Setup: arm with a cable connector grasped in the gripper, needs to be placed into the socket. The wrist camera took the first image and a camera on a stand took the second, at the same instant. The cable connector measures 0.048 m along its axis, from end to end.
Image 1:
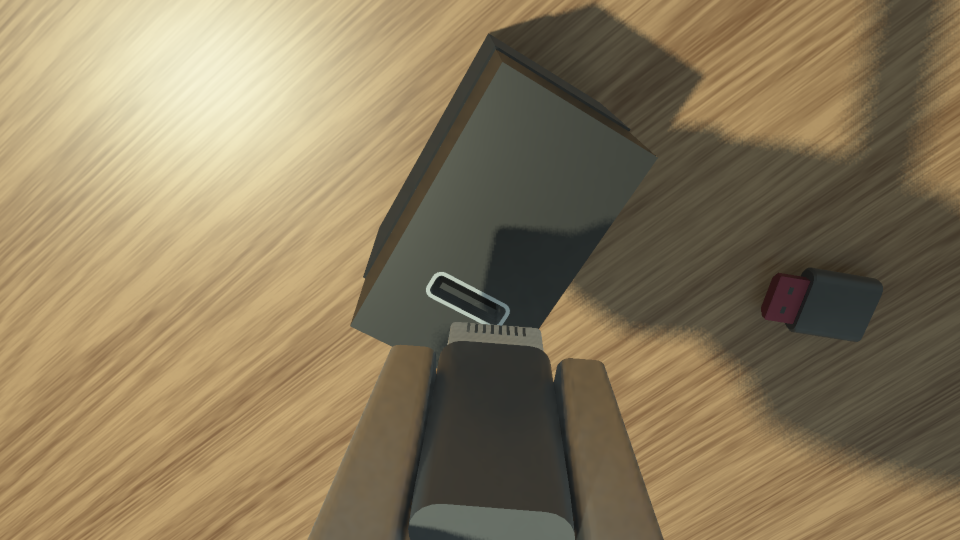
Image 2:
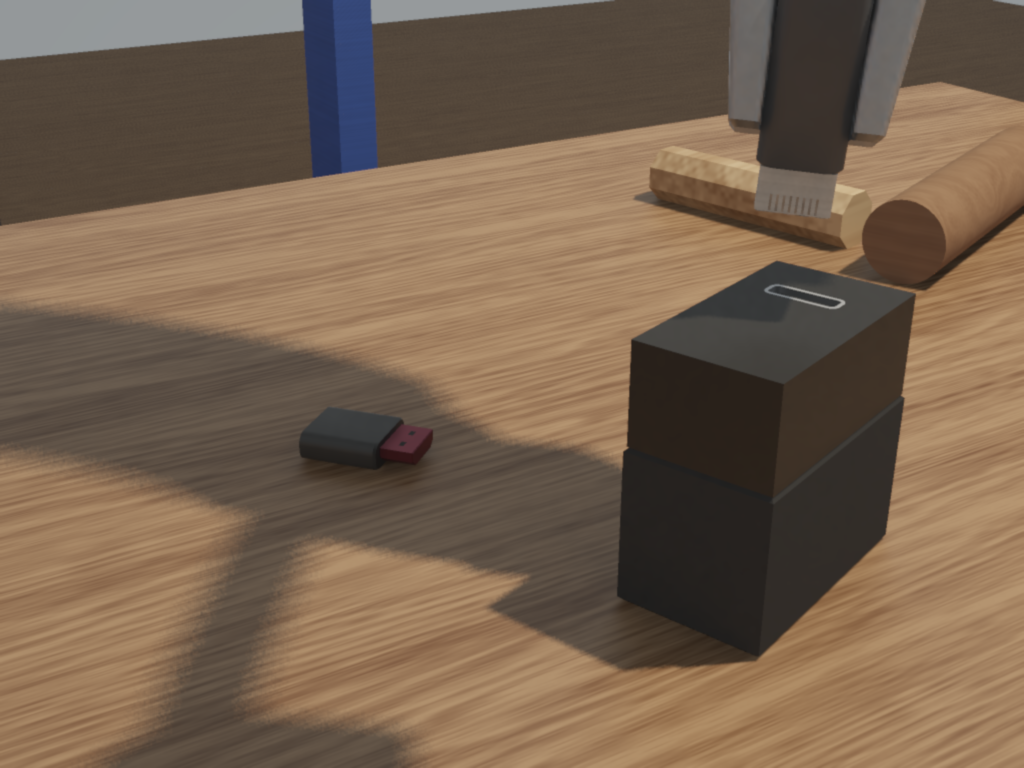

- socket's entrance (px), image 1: (468,300)
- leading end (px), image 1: (495,335)
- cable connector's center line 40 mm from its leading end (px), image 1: (492,485)
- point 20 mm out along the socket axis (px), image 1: (469,352)
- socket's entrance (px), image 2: (804,296)
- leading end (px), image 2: (791,211)
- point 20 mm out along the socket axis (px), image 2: (813,204)
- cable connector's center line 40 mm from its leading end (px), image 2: (823,11)
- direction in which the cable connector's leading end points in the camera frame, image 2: [-0.05, 0.87, 0.48]
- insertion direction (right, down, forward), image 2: [0.00, 0.91, 0.42]
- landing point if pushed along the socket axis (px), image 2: (783,299)
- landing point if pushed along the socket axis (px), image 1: (490,288)
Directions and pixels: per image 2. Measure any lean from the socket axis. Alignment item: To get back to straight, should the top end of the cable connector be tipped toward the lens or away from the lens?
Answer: The top end should be tipped 3° away from the lens.
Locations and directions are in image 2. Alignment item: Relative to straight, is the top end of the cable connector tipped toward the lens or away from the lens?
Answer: The top end is tipped 3° toward the lens.
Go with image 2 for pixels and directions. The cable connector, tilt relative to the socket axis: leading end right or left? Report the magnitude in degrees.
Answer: left, 4°
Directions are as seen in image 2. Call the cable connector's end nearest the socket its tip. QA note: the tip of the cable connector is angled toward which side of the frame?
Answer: Left
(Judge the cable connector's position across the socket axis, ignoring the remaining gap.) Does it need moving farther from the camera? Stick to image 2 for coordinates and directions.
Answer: Yes.
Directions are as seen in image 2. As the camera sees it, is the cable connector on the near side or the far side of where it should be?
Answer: the near side
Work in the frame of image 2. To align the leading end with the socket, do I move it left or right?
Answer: right
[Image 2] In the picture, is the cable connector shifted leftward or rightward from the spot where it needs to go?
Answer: It's shifted leftward.
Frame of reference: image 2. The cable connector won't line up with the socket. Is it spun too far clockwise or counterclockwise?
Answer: It's spun 26° too far counterclockwise.
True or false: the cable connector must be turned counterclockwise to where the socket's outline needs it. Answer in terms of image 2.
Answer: False
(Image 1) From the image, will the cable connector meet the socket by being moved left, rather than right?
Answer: Yes
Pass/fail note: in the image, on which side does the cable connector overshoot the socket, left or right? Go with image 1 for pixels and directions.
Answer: Right
